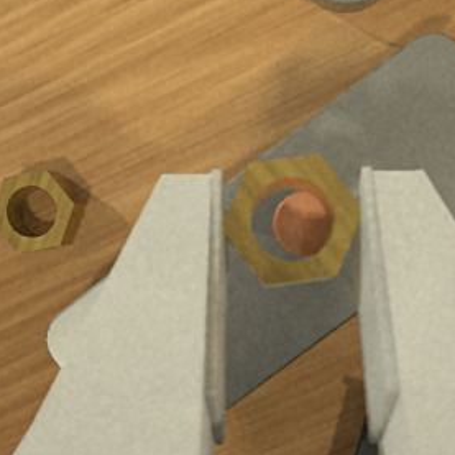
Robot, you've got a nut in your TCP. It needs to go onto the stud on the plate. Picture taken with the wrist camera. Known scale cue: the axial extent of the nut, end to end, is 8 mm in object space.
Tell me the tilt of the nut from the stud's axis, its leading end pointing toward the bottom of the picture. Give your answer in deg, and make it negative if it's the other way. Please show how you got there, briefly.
Leading end at (290, 226)
10 mm back along its center line: (292, 217)
If it were straight, that would be at (288, 227)
The difference has a component of 9.7 px toward the top of the picture
At about 7.94 px/mm, that's 9.7 / 7.94 = 1.2 mm
Its tail end leans asin(1.2 / 10) = 7° that way, so its leading end points toward the bottom of the picture
Answer: +7
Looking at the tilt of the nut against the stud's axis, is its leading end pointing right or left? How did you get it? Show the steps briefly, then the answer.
Leading end at (290, 226)
10 mm back along its center line: (292, 217)
If it were straight, that would be at (288, 227)
The difference has a component of 4.6 px right
At about 7.94 px/mm, that's 4.6 / 7.94 = 0.6 mm
Its tail end leans asin(0.6 / 10) = 3° that way, so its leading end points left
Answer: Left
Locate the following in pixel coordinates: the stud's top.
(306, 223)
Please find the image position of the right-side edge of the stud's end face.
(338, 223)
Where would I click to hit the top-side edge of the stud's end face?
(306, 191)
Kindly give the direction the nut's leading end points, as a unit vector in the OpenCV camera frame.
[0.01, 0.08, 1.00]
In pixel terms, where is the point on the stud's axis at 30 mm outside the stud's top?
(305, 223)
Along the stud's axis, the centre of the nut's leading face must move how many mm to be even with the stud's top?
Unclear when looking along the axis: probably 0 to 11 mm. A look from the side would settle it.
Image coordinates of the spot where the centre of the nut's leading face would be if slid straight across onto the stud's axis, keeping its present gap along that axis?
(306, 223)
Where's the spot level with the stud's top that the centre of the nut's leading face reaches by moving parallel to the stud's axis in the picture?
(290, 226)
